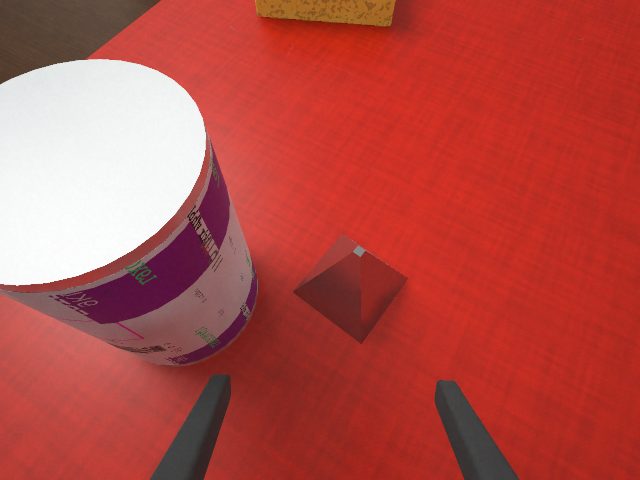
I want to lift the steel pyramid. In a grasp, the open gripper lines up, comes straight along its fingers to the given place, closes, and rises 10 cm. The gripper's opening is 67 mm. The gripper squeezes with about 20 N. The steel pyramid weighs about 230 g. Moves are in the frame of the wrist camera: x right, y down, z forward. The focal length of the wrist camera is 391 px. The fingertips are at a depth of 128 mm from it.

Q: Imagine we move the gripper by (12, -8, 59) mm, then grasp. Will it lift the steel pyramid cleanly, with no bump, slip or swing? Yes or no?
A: No

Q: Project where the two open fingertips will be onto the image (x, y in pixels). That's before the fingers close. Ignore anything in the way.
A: (283, 323) and (423, 326)

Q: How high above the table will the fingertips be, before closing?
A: 8 mm

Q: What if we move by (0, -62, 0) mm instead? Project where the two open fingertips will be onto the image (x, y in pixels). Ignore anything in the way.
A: (230, 194) and (435, 200)

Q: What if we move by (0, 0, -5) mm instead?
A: (227, 390) and (439, 396)

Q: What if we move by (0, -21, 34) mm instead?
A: (249, 303) and (411, 307)
